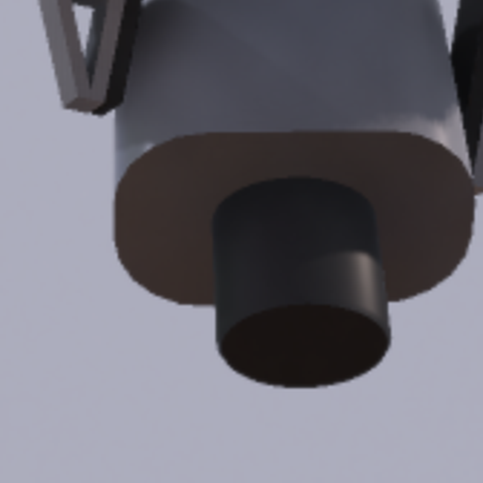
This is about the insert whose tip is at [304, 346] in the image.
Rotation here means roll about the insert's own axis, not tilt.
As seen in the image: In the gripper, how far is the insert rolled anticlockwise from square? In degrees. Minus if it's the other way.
16.9
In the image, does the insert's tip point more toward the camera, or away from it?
Toward
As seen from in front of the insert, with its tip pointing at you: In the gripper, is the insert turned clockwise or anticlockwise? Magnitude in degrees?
16.9° anticlockwise
